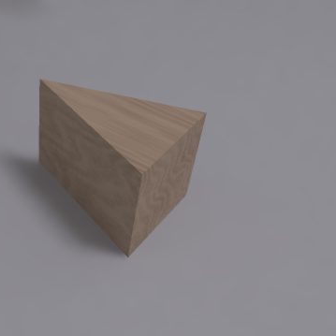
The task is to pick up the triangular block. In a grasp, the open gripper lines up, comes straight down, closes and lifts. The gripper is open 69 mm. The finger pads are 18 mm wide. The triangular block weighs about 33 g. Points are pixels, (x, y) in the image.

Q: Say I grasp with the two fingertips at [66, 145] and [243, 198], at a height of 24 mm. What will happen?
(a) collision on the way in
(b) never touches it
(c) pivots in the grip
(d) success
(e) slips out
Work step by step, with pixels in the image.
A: Way in: a finger hits the triangular block at [75, 95].
Answer: a
